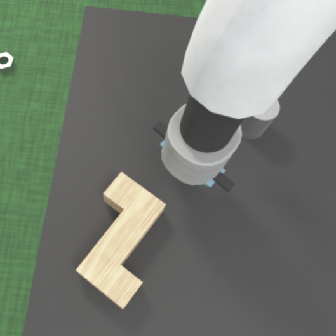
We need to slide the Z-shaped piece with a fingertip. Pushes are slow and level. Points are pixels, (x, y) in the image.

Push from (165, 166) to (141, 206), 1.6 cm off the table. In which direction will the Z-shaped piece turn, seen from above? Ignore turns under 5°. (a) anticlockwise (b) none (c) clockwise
b
